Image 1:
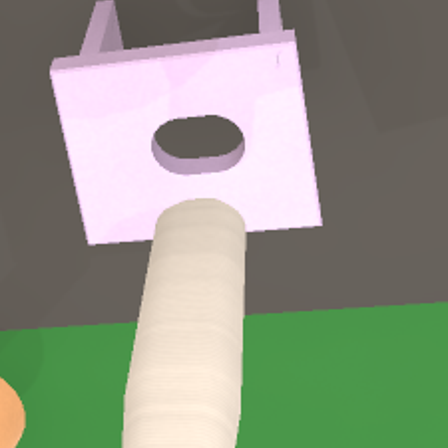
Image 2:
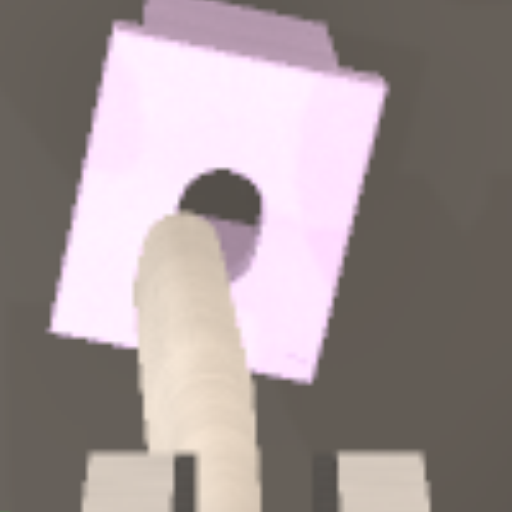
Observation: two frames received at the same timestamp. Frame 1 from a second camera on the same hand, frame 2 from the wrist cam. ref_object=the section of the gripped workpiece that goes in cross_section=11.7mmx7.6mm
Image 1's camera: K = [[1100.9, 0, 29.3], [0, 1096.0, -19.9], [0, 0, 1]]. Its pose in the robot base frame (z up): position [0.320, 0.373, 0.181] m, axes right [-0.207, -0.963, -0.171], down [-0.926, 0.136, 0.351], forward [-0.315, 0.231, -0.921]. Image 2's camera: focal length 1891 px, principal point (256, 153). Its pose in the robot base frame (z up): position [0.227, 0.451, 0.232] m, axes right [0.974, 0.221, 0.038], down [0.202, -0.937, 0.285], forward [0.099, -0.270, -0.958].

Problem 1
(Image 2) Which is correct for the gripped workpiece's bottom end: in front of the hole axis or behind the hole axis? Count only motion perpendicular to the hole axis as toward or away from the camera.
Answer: in front
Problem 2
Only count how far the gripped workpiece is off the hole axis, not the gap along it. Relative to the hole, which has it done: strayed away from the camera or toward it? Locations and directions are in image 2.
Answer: toward
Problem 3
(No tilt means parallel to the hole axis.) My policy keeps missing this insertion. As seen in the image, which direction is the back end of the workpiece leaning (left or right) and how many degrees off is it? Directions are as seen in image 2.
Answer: Right, 3 degrees
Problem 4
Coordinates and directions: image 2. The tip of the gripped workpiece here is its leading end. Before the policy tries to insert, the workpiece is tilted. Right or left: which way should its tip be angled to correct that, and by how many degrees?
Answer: Right, 3 degrees
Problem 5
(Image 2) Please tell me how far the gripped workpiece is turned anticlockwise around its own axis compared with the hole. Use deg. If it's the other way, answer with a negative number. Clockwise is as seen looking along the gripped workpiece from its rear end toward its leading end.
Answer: -1
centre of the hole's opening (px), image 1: (197, 145)
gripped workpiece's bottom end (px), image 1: (202, 213)
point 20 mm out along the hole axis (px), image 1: (192, 224)
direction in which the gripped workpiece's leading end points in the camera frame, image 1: [0.20, -0.30, 0.93]
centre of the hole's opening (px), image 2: (217, 228)
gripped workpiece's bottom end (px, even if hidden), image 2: (174, 255)
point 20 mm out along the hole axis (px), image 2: (220, 296)
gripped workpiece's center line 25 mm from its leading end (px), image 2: (189, 350)
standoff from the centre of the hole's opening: 10.5 mm
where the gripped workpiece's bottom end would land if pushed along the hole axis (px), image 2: (174, 221)
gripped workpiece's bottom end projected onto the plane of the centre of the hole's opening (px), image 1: (204, 173)
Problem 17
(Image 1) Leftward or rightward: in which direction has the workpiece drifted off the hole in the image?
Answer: Rightward
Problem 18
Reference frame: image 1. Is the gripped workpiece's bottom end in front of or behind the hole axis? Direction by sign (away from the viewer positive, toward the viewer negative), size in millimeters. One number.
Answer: 4.4
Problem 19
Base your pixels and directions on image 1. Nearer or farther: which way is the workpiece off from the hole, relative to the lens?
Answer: Farther
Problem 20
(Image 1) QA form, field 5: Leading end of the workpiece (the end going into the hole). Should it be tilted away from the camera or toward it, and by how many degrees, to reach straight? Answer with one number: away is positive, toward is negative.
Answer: -3°
